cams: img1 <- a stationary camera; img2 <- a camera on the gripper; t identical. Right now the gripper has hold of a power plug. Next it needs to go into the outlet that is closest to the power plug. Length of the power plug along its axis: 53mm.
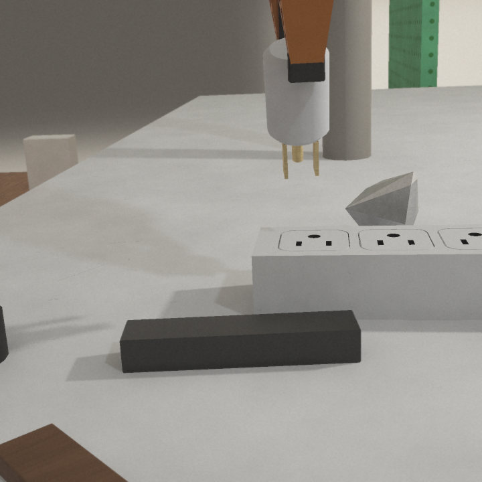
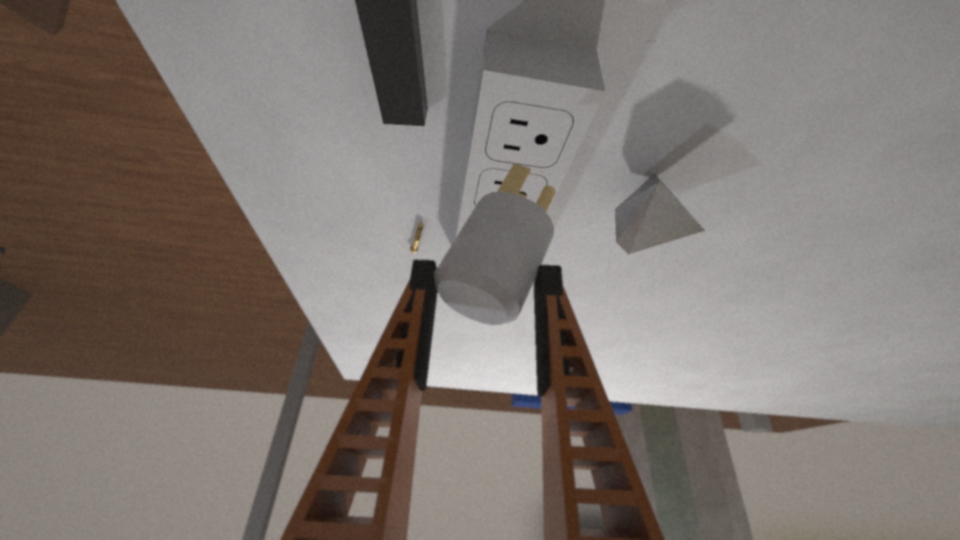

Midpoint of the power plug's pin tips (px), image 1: [299, 167]
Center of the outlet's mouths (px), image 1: [314, 240]
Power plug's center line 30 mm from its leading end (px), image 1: [297, 103]
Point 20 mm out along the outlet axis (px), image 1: [313, 194]
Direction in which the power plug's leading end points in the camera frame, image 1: [0.08, 0.79, 0.61]
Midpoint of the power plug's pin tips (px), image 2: [534, 184]
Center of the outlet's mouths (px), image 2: [527, 137]
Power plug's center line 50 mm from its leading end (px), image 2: [476, 295]
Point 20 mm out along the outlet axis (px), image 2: [528, 172]
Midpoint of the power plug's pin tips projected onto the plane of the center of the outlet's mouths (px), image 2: [531, 126]
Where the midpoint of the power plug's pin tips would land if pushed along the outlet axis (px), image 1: [301, 240]
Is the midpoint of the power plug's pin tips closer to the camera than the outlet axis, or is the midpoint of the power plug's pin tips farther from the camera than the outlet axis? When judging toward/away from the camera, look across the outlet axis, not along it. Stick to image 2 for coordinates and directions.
Closer
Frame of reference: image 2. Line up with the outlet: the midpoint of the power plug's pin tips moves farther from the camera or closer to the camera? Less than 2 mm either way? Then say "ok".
Farther
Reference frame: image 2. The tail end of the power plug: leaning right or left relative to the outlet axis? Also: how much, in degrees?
Left, 21 degrees
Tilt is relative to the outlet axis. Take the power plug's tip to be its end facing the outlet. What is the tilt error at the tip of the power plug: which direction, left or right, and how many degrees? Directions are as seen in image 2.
Right, 21°
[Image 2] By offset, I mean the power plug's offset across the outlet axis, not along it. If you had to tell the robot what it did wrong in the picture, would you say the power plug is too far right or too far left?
I'd say it's too far right.
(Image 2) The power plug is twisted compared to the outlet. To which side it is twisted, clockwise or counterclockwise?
Counterclockwise
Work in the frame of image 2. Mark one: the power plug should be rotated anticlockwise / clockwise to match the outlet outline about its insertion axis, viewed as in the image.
clockwise
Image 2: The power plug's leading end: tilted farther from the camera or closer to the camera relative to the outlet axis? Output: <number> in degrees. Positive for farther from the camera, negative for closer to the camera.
6
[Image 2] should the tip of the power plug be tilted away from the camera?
no
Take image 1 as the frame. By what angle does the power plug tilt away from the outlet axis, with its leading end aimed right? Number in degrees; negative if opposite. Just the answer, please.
0
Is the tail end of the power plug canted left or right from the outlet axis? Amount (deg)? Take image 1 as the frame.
0 degrees
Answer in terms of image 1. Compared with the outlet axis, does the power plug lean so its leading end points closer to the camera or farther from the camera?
Farther
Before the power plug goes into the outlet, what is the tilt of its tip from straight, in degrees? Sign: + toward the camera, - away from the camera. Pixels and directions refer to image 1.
-22°
